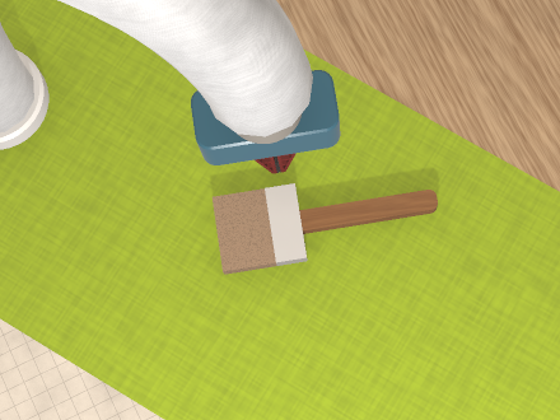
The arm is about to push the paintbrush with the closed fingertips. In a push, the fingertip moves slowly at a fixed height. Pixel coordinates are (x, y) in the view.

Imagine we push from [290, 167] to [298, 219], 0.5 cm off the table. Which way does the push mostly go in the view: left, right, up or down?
down

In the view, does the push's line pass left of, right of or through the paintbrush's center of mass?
Through it

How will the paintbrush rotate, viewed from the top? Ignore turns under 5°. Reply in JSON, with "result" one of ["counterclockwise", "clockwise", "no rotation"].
{"result": "no rotation"}
